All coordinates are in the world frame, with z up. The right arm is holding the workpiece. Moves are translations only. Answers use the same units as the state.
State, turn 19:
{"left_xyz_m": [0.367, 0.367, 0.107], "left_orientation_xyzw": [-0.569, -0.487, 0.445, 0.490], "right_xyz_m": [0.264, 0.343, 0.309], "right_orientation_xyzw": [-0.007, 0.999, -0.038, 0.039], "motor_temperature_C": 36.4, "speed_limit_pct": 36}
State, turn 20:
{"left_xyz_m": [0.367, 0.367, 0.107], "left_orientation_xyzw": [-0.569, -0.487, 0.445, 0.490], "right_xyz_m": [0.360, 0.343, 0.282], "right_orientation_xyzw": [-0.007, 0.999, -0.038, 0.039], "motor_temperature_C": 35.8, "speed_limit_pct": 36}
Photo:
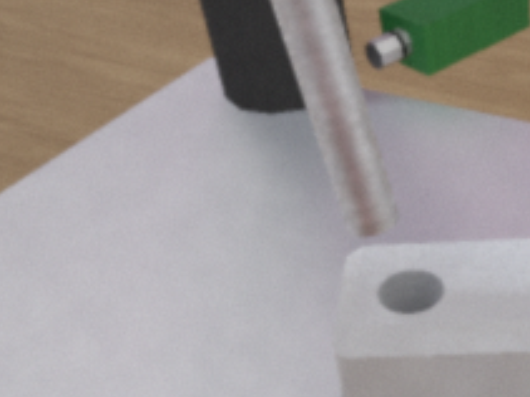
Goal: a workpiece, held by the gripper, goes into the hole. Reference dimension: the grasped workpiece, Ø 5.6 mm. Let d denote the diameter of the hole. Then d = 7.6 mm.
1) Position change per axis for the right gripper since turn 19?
[0.096, 0.000, -0.027]
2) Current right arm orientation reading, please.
[-0.007, 0.999, -0.038, 0.039]
